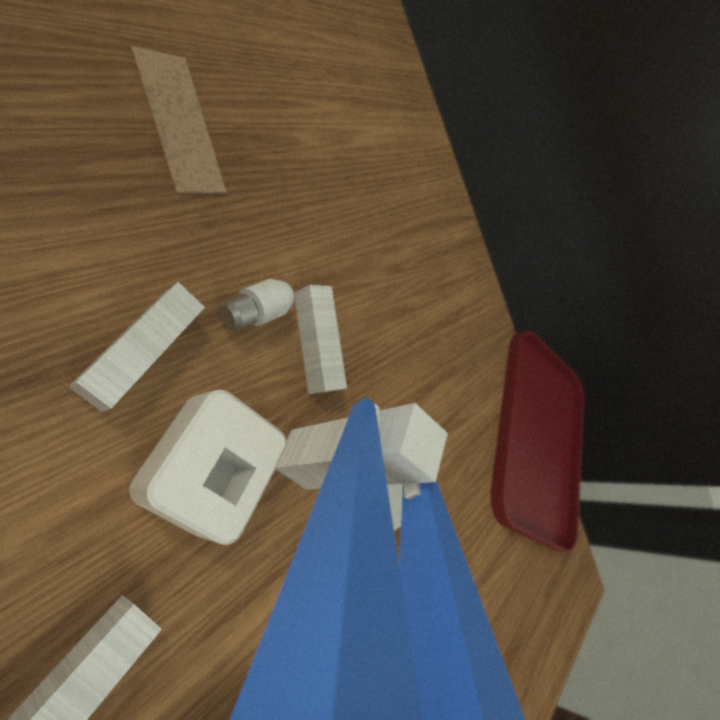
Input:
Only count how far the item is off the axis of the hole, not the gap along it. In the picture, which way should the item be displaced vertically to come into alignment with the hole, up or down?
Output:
Down
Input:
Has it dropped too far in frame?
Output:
No
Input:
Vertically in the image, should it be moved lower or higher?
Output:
Lower
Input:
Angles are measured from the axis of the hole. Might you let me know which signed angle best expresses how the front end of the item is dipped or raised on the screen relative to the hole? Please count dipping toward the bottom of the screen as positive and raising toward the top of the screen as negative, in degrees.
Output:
+5°
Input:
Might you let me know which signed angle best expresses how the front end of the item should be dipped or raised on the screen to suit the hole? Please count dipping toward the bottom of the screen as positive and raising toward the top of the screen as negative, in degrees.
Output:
-5°
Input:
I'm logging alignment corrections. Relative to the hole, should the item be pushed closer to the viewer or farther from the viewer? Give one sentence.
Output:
It should be pushed closer to the viewer.
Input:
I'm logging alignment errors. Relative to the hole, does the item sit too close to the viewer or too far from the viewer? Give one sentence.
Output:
It sits too far from the viewer.
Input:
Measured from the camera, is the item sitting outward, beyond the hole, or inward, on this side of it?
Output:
Outward
